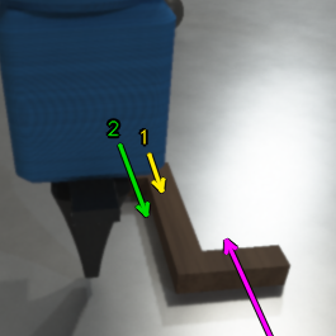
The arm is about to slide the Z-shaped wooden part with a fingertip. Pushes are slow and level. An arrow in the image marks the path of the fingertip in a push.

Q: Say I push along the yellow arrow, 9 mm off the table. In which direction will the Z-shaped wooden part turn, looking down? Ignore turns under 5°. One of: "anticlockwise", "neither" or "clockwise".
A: neither

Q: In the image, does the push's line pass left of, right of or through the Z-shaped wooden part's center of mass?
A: Through it

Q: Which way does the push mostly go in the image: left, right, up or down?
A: down

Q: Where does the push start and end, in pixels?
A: From (149, 154) to (161, 190)
